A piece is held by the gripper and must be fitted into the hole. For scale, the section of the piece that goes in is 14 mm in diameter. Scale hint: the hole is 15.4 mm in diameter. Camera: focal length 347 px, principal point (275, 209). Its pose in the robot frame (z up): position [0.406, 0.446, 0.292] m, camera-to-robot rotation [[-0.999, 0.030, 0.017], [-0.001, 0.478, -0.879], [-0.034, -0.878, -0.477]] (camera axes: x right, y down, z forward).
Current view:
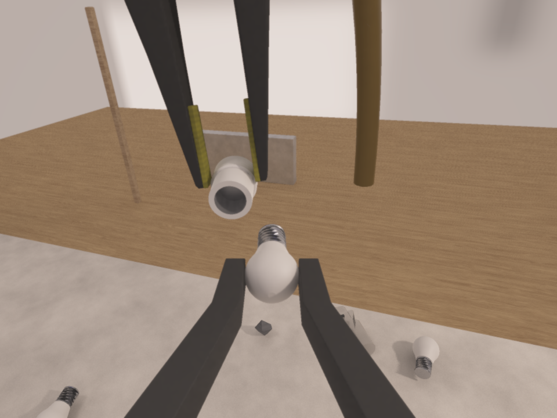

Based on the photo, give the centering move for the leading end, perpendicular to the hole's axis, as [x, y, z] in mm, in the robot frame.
[19.1, 0.5, 19.2]
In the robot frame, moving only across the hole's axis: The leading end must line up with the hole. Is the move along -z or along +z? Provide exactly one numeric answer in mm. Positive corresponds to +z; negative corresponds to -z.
19.2
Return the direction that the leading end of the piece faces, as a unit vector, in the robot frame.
[0.01, -1.00, 0.07]
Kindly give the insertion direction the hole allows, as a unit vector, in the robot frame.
[0.00, -1.00, 0.03]
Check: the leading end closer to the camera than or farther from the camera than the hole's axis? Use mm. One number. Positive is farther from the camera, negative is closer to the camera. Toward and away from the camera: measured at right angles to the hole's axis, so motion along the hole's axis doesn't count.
15.8
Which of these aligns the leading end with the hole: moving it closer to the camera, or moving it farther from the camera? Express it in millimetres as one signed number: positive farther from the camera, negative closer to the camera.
-15.8
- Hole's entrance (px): (230, 200)
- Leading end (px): (271, 234)
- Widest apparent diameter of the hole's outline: 32 px
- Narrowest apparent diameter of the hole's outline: 28 px
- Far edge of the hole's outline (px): (229, 214)
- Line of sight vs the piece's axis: 37.0°
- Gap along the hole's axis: 1.5 mm
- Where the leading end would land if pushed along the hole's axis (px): (271, 232)
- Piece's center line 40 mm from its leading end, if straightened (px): (270, 290)
